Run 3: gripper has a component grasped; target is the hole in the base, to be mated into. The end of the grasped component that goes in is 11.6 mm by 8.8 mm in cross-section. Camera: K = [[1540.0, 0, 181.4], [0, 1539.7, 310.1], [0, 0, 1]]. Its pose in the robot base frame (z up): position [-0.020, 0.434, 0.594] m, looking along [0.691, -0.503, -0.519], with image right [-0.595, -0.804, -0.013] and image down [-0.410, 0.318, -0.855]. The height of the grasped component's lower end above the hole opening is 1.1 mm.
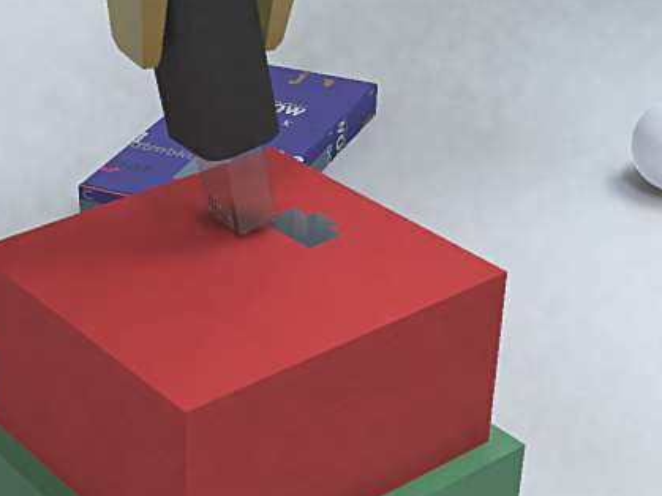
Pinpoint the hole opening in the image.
(301, 227)
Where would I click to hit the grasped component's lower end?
(240, 216)
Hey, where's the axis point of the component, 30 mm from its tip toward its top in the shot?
(206, 48)
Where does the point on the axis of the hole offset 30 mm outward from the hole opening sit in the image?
(306, 55)
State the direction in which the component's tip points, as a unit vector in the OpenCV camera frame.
[0.20, 0.84, 0.51]
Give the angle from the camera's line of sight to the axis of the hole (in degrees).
62 degrees
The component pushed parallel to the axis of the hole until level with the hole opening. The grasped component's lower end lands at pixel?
(240, 222)
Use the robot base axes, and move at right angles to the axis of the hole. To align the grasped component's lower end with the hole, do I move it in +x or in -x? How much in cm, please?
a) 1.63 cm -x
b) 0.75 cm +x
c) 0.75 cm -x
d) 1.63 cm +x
c
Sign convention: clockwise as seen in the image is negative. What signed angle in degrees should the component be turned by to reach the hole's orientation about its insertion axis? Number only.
9
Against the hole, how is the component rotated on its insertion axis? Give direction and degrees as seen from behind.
Clockwise 9°
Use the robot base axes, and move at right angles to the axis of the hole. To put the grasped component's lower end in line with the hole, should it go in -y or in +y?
-y
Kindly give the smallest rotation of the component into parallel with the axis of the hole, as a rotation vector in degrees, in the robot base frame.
[9, -6, 0]
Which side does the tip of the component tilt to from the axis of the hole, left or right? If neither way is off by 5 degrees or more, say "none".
Right
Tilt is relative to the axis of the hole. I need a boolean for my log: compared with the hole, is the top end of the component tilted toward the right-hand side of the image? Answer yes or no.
no
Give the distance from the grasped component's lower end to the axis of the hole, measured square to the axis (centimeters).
1.00 cm
